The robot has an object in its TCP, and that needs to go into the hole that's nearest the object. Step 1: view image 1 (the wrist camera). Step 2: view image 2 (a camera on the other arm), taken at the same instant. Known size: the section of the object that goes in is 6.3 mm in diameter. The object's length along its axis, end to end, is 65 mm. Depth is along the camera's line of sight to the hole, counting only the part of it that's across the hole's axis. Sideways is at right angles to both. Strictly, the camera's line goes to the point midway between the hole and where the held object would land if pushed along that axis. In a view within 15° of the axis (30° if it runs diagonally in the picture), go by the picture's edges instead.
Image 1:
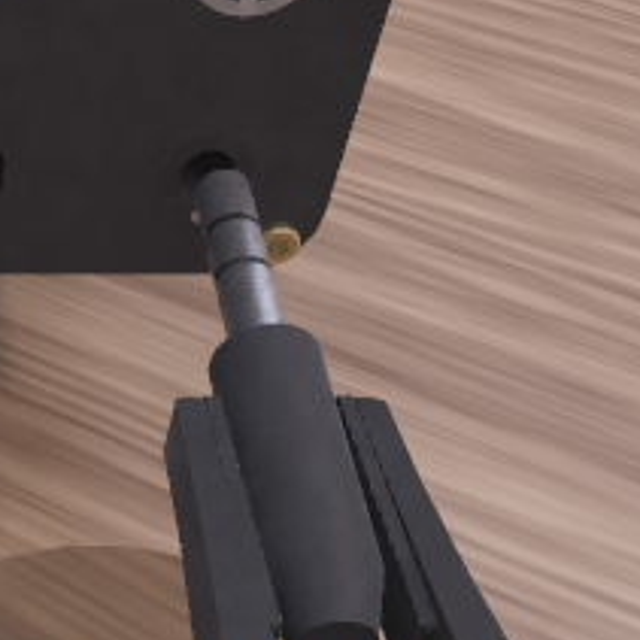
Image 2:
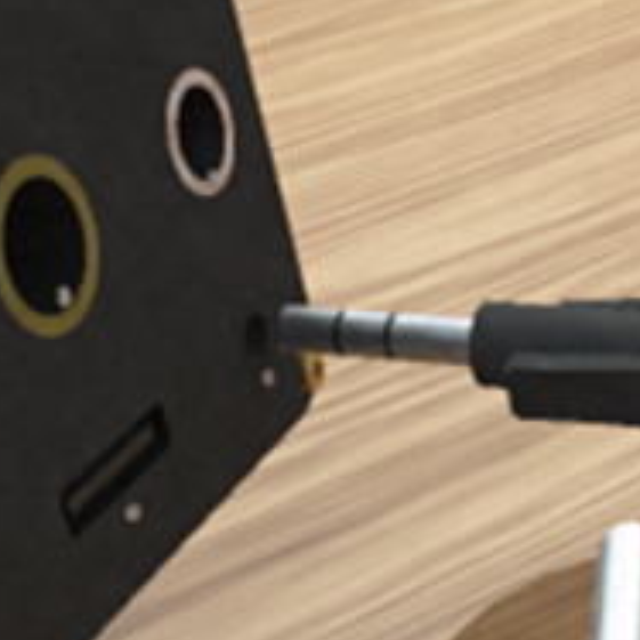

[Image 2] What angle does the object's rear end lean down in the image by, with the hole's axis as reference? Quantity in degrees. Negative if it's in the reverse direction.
+3
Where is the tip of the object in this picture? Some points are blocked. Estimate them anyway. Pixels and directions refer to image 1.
[220, 186]
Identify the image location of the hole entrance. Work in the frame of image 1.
[207, 173]
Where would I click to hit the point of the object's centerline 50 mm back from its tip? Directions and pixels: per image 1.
[301, 512]
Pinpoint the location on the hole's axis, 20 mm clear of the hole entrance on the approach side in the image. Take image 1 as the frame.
[241, 276]
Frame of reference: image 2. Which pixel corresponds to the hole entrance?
[256, 337]
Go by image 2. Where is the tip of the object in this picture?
[283, 328]
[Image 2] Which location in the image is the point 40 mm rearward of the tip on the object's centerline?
[556, 349]
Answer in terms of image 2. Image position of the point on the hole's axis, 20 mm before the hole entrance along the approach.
[389, 339]
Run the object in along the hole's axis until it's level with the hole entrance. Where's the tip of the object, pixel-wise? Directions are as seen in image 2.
[255, 328]
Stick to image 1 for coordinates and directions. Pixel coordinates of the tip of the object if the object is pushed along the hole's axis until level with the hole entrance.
[213, 165]
